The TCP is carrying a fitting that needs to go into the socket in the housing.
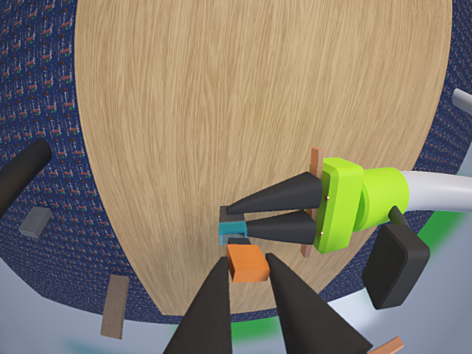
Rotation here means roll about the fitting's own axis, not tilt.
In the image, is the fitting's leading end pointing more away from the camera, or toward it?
away
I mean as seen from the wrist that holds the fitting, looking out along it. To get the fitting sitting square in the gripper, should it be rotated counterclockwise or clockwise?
counterclockwise
